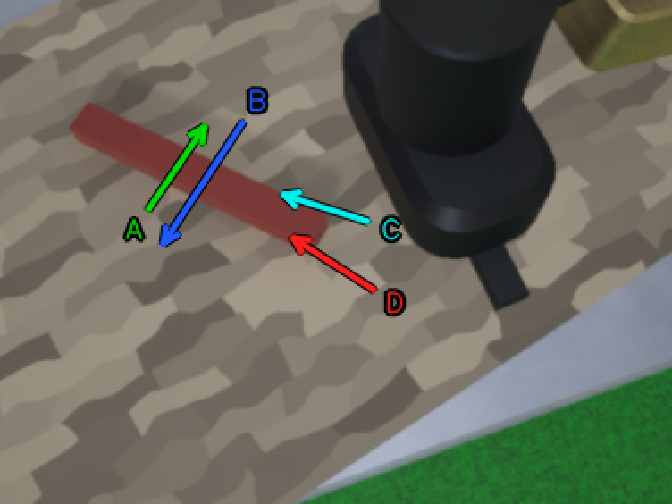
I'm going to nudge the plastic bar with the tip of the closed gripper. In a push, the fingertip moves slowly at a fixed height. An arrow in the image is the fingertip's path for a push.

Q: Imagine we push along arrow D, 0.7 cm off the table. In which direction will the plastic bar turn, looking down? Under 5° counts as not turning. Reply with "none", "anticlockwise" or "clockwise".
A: none
